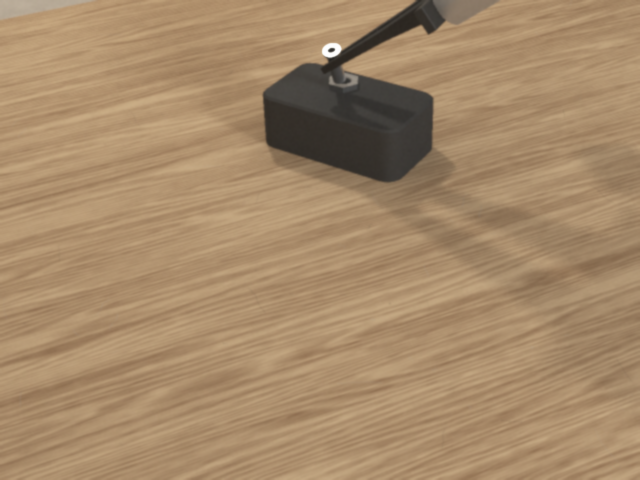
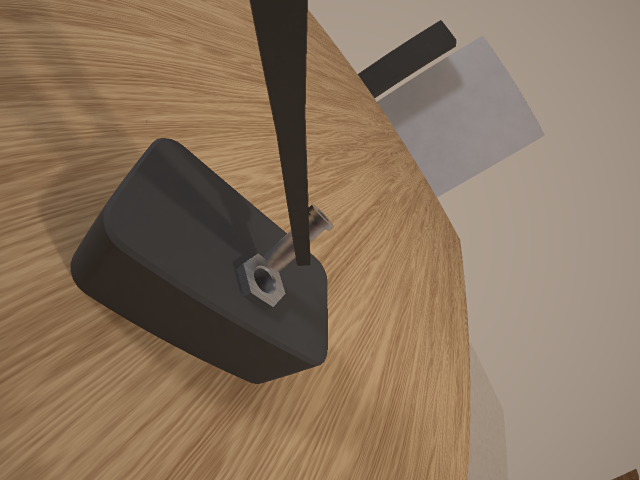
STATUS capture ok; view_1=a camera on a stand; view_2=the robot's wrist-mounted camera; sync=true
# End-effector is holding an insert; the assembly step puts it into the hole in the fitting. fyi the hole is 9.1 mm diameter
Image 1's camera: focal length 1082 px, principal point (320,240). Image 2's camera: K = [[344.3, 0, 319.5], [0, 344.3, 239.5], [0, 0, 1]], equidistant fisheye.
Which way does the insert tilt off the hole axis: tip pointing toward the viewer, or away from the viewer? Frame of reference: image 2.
toward
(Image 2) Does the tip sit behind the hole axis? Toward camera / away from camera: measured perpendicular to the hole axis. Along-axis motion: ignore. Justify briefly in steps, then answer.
Image 2: tip at (272,263), hole at (265,279)
Image 1: tip at (339,79), hole at (343,80)
Let g be the gap along the axis, d the offset away from image 2's camera, and s the offset downward in image 2
s ≈ -3.5 mm
In image 2 it looks 4.9 mm out along the axis: 0.79 g + 0.61 d + 0.01 s = 4.9
In image 1 it looks -2.6 mm across the axis (right is positive): -0.94 d - 0.35 s = -2.6
Solving: g = 3.1 mm, d = 4.1 mm
Answer: yes
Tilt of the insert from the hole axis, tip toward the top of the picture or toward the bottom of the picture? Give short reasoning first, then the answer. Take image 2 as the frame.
Tip at (272,263)
20 mm back along its center line: (314,223)
If it were straight, that would be at (317,236)
The difference has a component of 13.3 px toward the top of the picture
At about 3.13 px/mm, that's 13.3 / 3.13 = 4.2 mm
Its tail end leans asin(4.2 / 20) = 12° that way, so its tip points toward the bottom of the picture
Answer: down
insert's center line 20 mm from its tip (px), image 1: (332,54)
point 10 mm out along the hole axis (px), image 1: (343,64)
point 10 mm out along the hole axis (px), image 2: (286,267)
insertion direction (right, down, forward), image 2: [-0.77, 0.45, 0.45]
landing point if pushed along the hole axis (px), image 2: (266,267)
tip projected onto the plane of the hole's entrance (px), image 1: (339,83)
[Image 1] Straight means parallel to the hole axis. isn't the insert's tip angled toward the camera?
no
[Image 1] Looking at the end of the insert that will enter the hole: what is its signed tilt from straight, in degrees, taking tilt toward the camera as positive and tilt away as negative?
-17°
